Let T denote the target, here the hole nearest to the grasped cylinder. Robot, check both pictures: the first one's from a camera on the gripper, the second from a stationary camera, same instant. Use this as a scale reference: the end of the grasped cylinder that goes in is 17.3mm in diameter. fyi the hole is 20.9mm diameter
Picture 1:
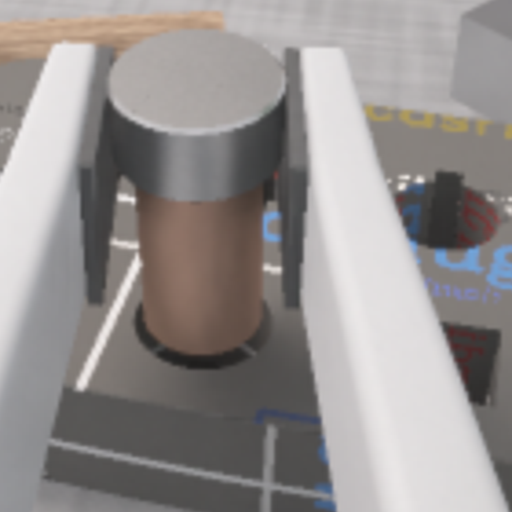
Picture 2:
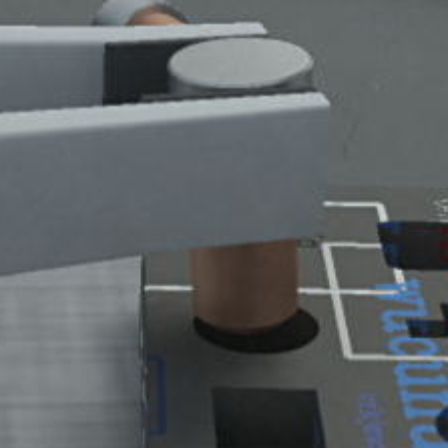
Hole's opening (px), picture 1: (203, 320)
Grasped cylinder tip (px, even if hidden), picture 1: (203, 320)
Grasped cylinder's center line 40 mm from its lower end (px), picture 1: (196, 102)
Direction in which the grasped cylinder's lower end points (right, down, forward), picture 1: [0.01, 0.82, 0.58]
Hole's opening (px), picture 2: (256, 325)
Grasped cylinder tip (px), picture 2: (245, 315)
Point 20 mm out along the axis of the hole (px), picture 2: (262, 214)
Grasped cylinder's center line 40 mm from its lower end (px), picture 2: (240, 85)
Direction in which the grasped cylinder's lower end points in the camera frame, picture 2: [0.04, 0.90, 0.44]
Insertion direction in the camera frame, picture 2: [-0.02, 0.89, 0.45]
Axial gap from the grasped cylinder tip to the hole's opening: 0.0019 m
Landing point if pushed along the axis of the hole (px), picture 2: (244, 326)
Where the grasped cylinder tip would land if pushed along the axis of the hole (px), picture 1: (203, 329)
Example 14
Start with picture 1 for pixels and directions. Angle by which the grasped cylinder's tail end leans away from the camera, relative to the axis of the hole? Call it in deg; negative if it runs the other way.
-4
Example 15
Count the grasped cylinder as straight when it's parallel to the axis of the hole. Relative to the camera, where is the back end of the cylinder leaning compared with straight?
Toward the camera
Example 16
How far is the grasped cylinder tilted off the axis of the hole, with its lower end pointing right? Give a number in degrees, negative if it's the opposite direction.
1
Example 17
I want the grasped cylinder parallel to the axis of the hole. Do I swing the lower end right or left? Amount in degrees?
Left, 1 degree
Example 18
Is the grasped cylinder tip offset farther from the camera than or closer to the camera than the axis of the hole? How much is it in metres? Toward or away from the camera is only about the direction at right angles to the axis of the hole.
Closer, 0.0019 m
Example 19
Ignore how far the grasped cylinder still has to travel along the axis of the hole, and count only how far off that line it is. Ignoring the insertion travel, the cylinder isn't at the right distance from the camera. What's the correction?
Move it farther from the camera.
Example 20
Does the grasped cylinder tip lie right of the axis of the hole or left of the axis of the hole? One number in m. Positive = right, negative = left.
0.0000
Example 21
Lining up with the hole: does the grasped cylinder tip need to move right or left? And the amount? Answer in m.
0.0000 m
